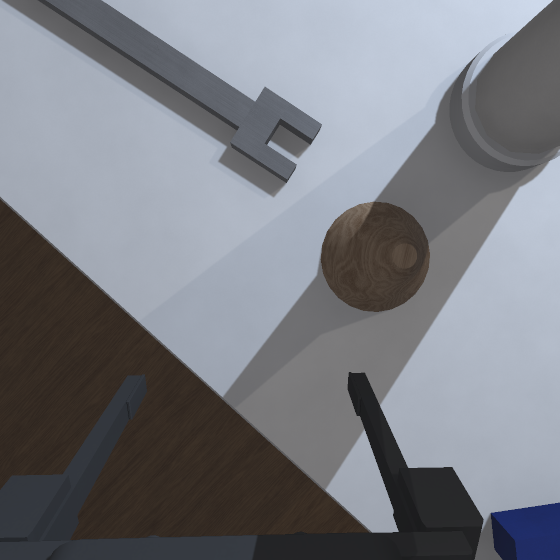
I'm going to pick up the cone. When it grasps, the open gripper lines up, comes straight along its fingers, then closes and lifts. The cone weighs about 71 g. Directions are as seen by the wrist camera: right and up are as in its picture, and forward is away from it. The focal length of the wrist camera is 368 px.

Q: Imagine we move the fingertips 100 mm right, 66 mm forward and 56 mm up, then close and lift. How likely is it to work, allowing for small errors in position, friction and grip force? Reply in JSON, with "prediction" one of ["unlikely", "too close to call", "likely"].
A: {"prediction": "too close to call"}

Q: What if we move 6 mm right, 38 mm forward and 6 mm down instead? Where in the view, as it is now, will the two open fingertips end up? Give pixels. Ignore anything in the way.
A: [181, 374] and [345, 372]

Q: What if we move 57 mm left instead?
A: [20, 382] and [224, 380]

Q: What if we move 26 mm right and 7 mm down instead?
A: [204, 398] and [404, 395]

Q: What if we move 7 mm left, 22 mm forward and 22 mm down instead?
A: [148, 414] and [327, 412]

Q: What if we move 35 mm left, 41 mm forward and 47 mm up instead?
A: [110, 279] and [273, 278]

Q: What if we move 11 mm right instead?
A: [171, 382] and [372, 380]
